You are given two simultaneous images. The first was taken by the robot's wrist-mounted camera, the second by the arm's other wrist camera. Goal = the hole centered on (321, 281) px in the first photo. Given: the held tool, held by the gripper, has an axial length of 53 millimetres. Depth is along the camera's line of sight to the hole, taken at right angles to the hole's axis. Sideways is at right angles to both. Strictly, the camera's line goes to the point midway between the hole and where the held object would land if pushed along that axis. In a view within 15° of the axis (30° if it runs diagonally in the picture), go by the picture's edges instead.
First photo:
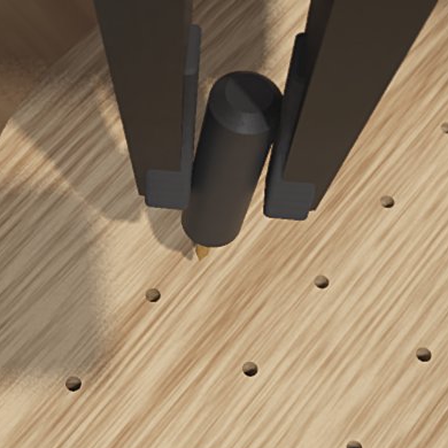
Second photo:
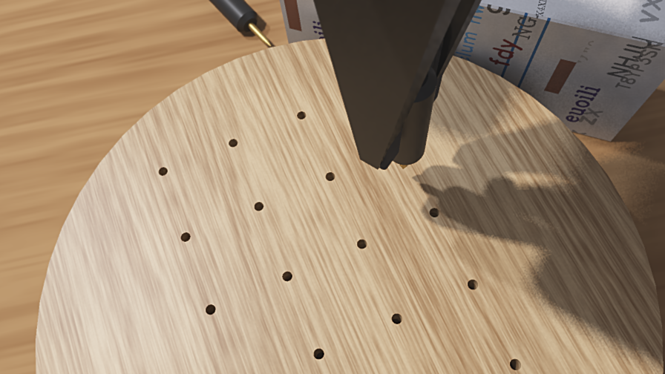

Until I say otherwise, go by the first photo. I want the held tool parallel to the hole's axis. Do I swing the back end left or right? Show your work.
Tip at [199, 259]
50 mm back along its center line: [245, 104]
If it were straight, that would be at [230, 103]
The difference has a component of 14.9 px right
At about 7.15 px/mm, that's 14.9 / 7.15 = 2.1 mm
Its back end leans asin(2.1 / 50) = 2° that way, so its tip points left
Final answer: Left

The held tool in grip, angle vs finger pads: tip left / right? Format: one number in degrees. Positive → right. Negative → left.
-5
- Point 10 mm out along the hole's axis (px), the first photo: [332, 259]
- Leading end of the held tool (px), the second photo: [403, 168]
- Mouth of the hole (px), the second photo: [361, 244]
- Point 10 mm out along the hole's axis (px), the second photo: [361, 233]
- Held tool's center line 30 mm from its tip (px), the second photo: [407, 123]
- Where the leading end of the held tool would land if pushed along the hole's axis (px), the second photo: [402, 176]
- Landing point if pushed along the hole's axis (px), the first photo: [196, 273]
